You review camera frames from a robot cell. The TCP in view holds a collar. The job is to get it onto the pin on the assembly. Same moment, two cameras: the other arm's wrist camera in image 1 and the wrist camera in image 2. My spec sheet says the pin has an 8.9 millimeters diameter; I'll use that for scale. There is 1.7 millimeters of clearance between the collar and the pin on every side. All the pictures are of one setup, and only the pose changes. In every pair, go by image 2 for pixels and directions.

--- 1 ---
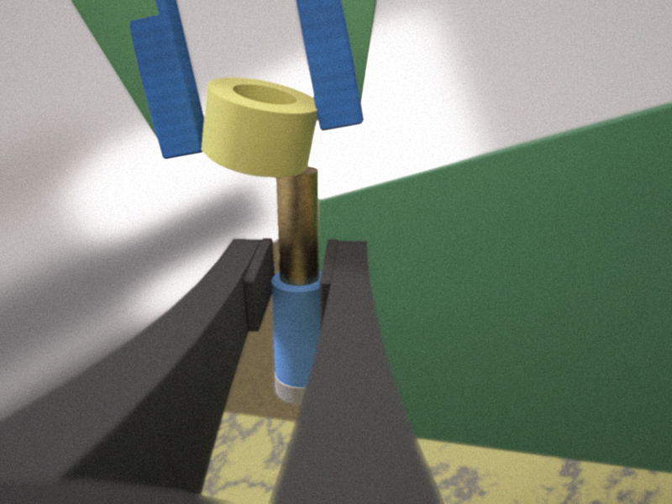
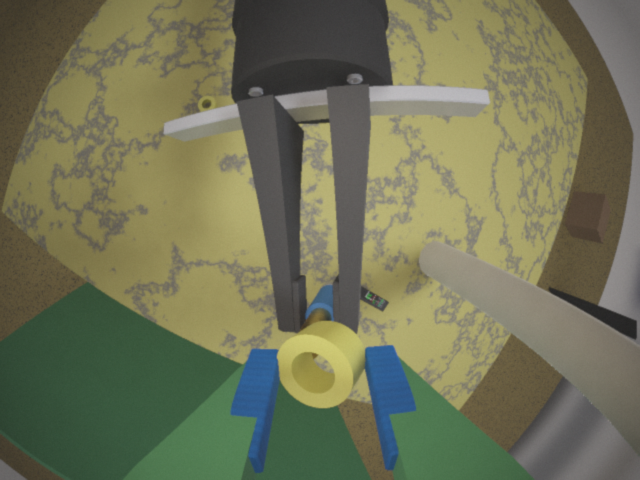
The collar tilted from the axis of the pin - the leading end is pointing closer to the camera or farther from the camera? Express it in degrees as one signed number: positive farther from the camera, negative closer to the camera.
2

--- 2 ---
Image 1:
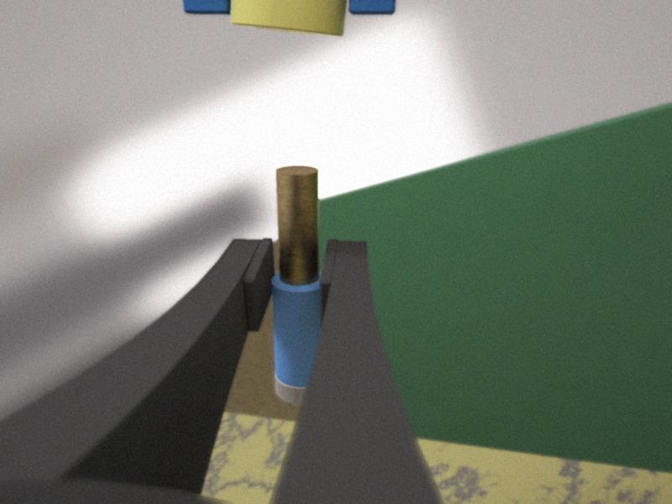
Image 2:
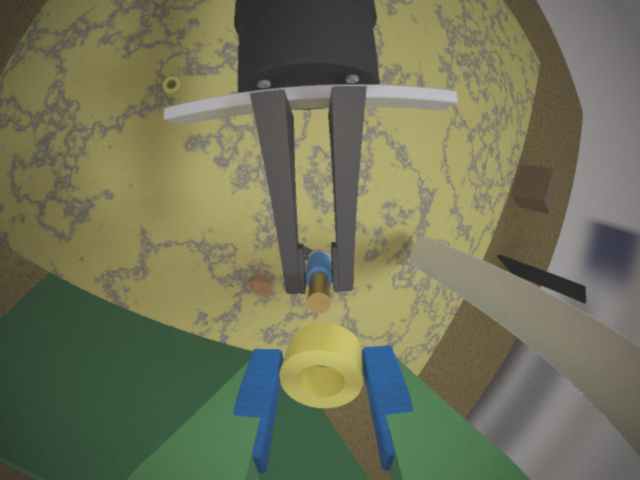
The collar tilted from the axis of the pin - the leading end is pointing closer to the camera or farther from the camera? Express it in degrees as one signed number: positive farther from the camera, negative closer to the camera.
-2

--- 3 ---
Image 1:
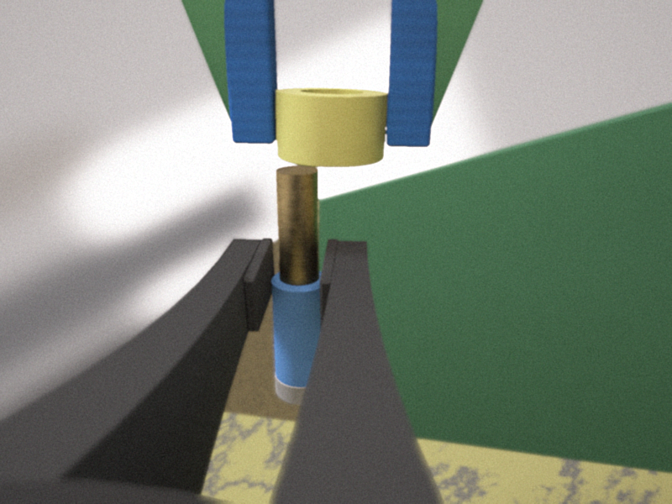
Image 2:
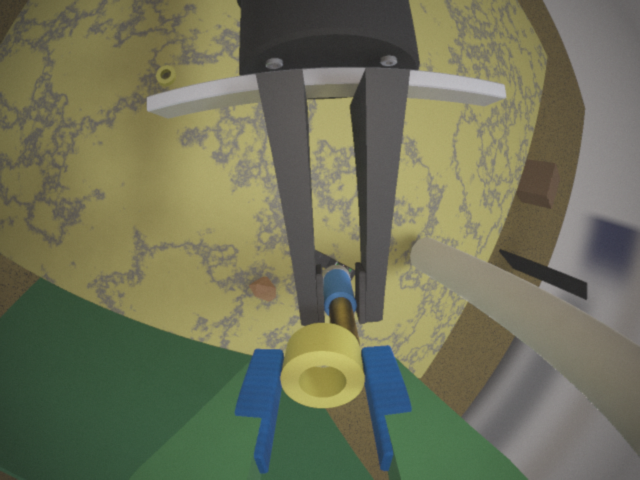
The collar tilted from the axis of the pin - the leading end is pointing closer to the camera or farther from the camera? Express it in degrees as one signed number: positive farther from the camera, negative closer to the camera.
-1

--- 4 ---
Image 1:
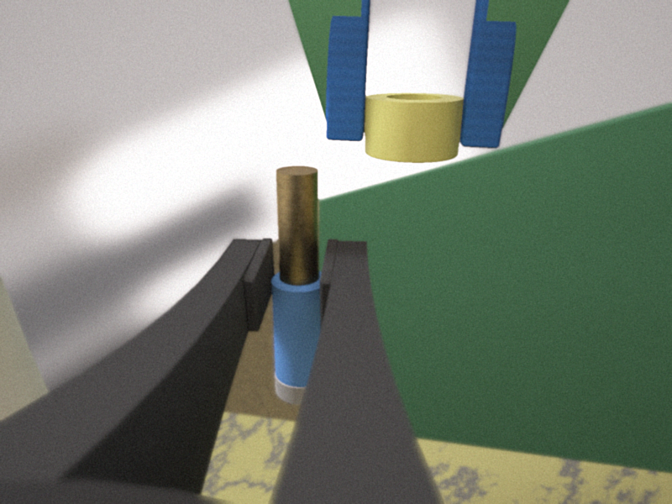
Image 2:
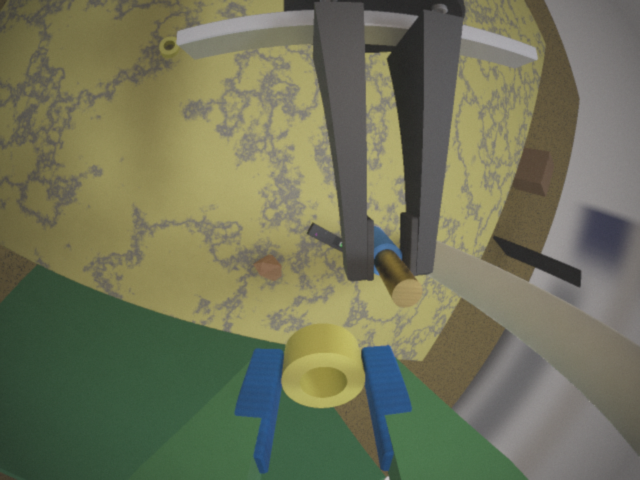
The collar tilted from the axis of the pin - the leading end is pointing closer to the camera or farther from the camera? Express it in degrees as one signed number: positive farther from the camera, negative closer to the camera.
0
